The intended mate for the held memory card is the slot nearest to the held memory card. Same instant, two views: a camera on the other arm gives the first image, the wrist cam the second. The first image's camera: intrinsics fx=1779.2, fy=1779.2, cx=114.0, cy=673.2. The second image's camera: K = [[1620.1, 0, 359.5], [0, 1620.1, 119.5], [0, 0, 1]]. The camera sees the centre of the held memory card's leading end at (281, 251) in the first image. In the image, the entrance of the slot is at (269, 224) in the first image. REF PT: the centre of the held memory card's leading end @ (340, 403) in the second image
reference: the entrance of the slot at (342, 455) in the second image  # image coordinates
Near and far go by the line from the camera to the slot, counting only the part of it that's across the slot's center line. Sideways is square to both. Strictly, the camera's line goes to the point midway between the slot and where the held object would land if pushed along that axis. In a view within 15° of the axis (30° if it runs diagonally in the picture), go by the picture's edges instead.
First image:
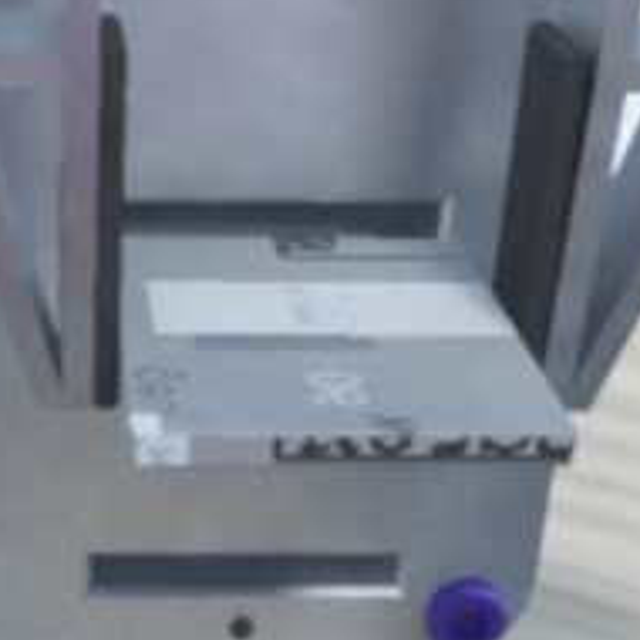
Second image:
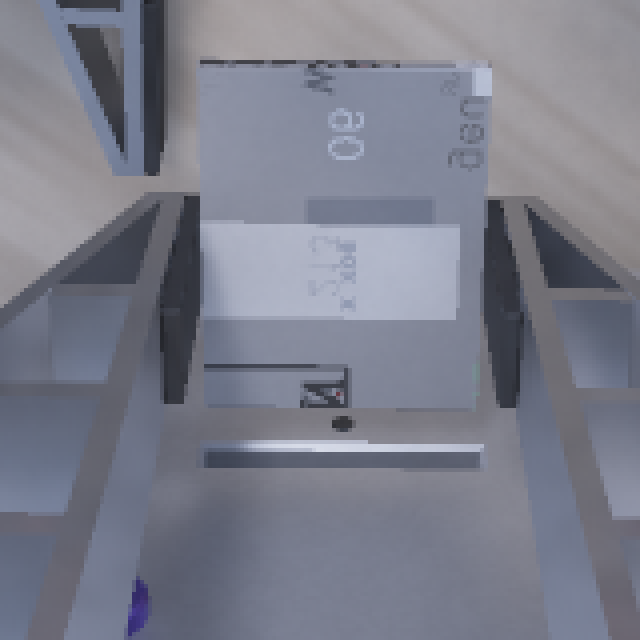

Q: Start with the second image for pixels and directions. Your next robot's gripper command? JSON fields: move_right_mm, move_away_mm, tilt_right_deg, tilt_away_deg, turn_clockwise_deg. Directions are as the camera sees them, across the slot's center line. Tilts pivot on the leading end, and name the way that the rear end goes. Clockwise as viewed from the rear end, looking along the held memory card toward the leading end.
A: {"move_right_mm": 0.2, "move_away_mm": -0.2, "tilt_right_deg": 0, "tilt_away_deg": 0, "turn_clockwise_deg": 0}
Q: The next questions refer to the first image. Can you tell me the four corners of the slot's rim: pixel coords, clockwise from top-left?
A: (95, 201), (444, 204), (439, 245), (94, 243)
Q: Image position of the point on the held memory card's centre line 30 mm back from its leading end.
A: (350, 434)
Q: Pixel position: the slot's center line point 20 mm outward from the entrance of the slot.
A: (307, 326)
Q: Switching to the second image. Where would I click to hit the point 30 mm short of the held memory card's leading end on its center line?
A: (344, 87)
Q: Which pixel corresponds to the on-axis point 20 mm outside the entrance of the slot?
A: (345, 255)
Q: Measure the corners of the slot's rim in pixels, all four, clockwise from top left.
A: (205, 444), (479, 447), (482, 466), (202, 463)
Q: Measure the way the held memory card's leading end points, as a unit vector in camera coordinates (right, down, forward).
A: [-0.02, 0.93, 0.37]
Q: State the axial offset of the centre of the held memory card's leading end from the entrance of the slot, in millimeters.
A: 5.3 mm
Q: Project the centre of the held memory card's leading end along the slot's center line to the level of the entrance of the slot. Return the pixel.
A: (340, 454)
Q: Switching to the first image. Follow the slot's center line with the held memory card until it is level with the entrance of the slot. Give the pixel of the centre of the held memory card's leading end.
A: (272, 227)
